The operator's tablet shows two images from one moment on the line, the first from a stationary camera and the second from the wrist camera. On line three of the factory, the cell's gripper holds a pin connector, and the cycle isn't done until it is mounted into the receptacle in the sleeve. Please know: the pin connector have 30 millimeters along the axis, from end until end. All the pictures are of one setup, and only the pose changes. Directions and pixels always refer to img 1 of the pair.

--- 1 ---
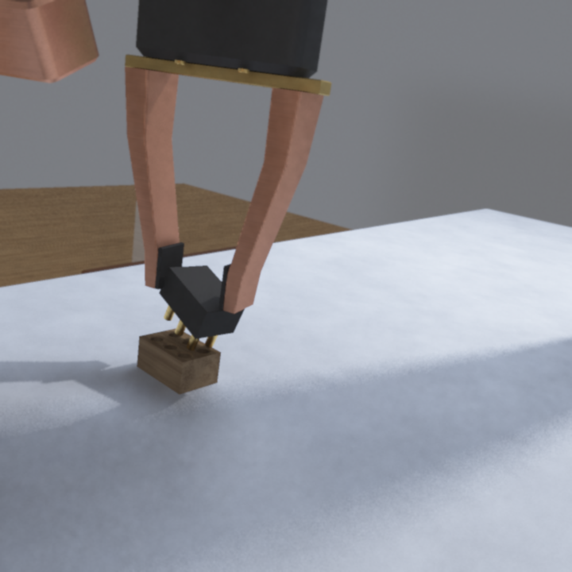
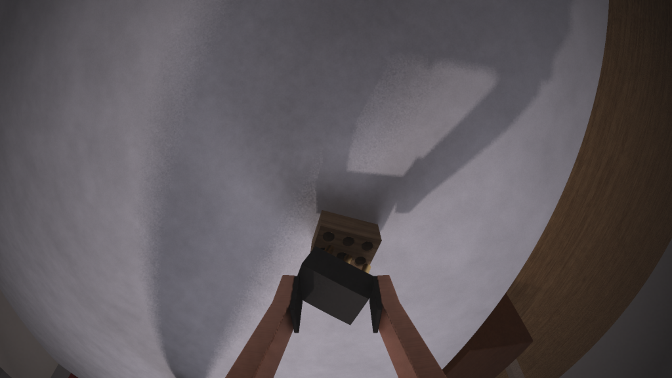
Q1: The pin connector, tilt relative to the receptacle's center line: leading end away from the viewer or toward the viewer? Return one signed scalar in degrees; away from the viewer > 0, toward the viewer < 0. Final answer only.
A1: 15
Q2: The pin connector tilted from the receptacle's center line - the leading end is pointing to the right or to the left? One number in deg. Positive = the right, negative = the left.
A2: -14
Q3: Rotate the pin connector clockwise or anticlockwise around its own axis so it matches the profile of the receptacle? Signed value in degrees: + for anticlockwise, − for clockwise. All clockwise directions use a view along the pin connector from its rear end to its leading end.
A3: 3
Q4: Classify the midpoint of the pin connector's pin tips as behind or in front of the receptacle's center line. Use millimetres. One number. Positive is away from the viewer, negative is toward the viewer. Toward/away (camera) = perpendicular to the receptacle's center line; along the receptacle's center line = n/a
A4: 5.8
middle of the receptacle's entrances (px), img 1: (179, 344)
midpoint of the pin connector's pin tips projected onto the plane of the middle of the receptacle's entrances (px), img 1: (187, 340)
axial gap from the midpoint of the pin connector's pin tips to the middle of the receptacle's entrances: 5.3 mm

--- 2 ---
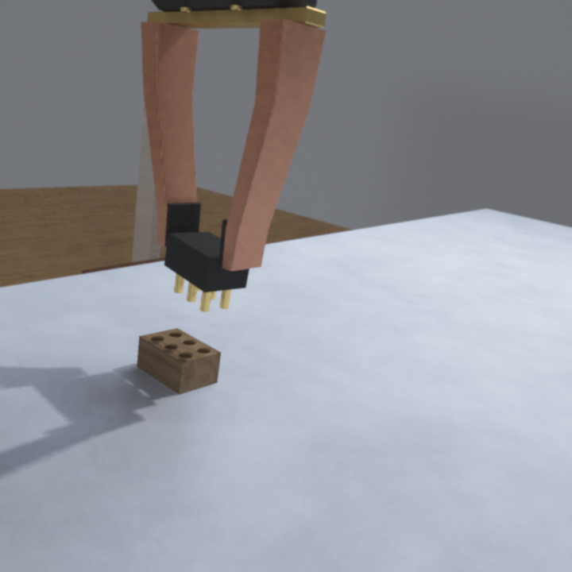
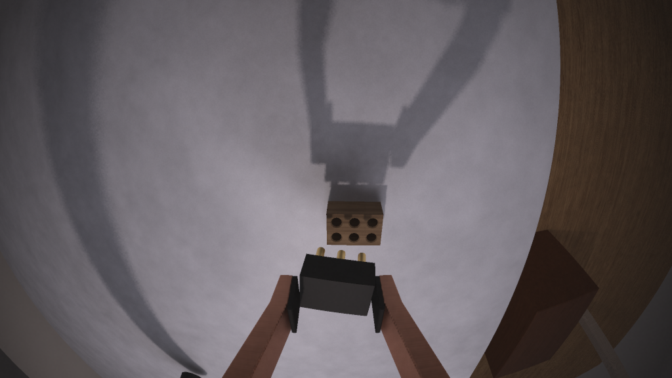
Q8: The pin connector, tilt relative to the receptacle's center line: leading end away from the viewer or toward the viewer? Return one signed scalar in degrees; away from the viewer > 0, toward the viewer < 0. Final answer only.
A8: 3
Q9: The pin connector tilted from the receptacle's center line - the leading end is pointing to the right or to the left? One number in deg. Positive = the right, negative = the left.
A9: -3
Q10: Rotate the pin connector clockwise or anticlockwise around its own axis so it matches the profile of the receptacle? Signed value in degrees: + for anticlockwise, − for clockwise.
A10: 5
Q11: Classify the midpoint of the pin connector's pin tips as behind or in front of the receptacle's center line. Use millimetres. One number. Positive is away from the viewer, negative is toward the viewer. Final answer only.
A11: -4.2
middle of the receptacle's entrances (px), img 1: (179, 344)
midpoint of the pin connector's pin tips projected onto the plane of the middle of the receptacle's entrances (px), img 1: (195, 348)
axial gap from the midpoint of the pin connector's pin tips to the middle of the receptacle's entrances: 27.5 mm

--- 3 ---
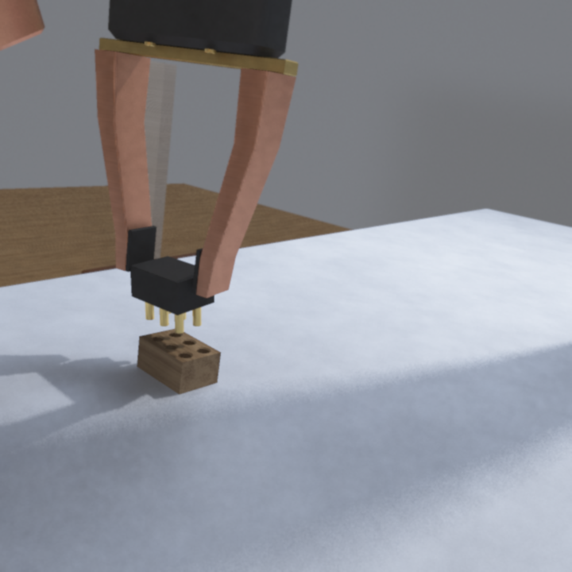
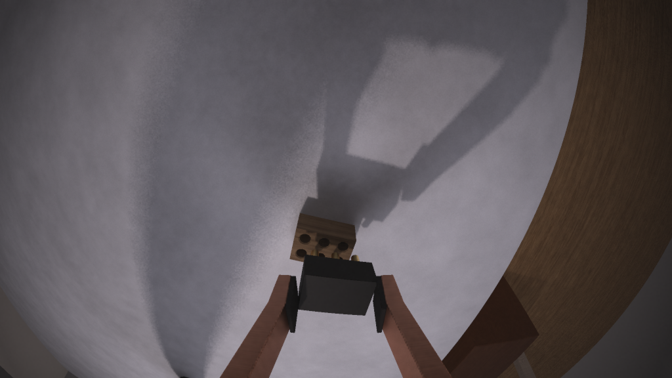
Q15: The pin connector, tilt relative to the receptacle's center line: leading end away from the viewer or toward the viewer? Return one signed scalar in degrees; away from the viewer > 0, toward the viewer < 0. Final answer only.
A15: 2
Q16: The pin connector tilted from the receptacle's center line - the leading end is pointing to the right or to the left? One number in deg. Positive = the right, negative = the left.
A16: 6
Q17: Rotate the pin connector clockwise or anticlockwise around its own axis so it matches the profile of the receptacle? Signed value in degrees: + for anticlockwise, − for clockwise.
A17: -3
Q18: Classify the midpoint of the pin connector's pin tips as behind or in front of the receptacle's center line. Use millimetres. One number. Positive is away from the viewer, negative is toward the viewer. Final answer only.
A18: 5.8
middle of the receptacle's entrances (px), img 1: (179, 344)
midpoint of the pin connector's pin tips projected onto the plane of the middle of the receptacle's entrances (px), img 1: (171, 339)
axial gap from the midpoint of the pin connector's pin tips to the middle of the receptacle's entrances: 10.1 mm

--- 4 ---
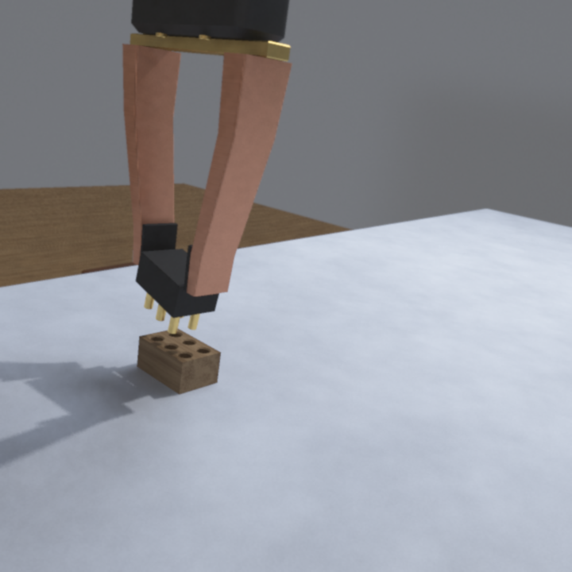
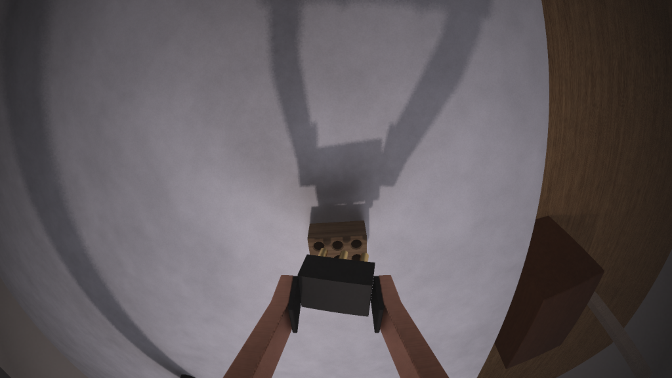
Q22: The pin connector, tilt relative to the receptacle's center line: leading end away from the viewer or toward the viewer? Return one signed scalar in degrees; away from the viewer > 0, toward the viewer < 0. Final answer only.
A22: 9
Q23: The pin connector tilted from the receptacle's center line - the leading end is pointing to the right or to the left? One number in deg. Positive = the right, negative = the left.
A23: -6
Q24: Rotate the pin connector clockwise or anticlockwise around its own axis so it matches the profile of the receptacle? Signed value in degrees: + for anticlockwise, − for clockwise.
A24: 4
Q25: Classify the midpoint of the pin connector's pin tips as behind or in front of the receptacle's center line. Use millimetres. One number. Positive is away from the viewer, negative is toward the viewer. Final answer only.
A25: -0.4
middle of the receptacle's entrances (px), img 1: (179, 344)
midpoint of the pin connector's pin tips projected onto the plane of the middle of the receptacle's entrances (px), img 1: (167, 343)
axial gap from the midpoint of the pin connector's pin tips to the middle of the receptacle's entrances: 14.8 mm
